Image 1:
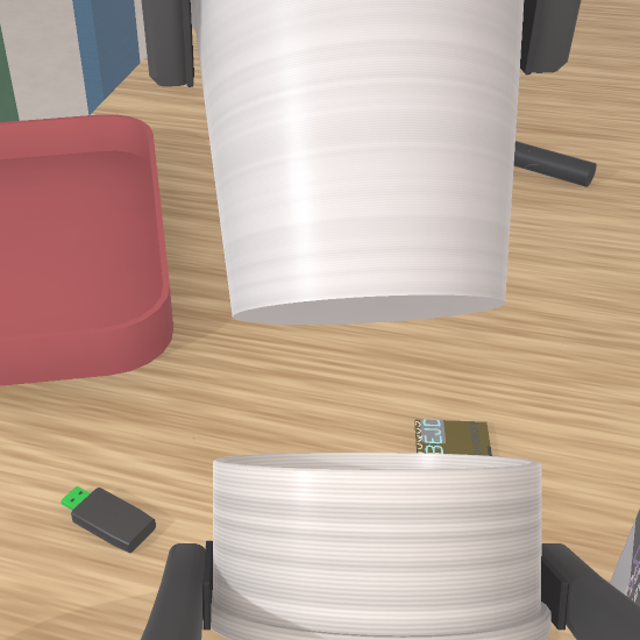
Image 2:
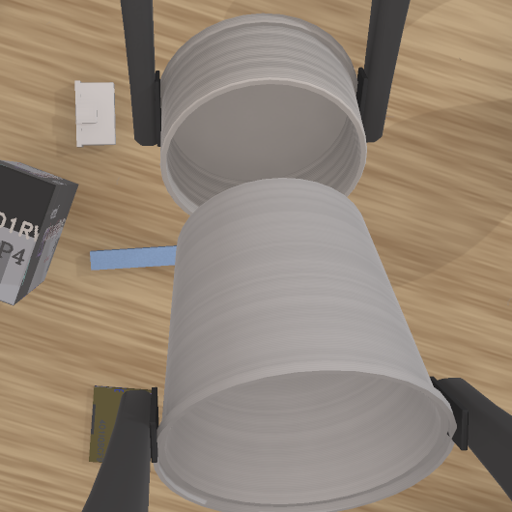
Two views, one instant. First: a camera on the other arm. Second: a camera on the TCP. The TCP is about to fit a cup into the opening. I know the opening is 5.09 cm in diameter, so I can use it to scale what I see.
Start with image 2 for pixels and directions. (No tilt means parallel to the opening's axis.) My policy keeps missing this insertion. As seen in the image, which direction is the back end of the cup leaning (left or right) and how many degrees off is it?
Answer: Right, 2 degrees

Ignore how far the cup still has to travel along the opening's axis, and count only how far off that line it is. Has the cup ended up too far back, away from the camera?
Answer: Yes
